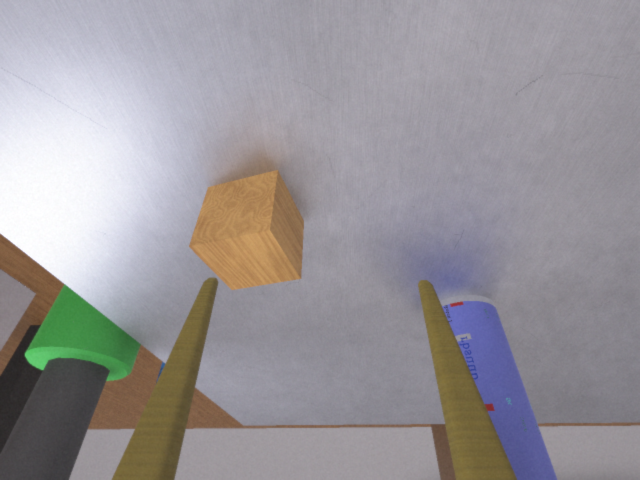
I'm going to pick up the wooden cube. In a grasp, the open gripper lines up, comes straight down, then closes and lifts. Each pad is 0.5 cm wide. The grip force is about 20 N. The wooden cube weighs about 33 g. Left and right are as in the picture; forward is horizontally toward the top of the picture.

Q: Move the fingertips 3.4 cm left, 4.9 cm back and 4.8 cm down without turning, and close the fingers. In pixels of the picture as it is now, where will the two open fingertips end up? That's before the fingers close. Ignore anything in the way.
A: (195, 253) and (320, 255)

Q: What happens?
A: A finger catches its edge, and pushes it aside.
